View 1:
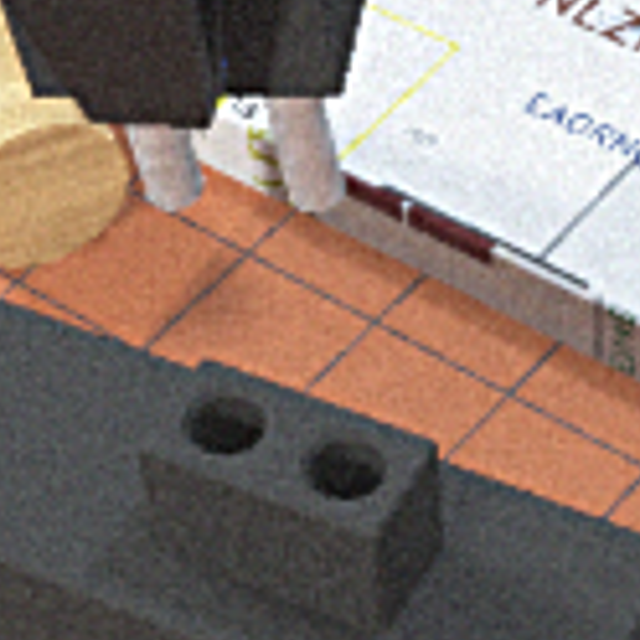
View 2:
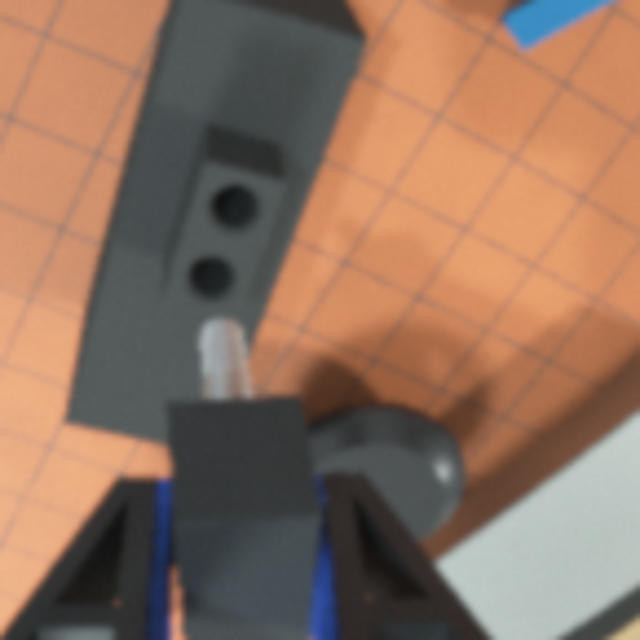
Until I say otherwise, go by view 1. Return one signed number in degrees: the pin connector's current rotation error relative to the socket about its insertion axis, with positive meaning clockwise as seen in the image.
-18

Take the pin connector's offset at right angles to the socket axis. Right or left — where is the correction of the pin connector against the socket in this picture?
Right

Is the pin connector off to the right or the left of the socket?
It's off to the left.

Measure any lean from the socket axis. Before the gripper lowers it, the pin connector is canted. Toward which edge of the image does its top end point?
Left
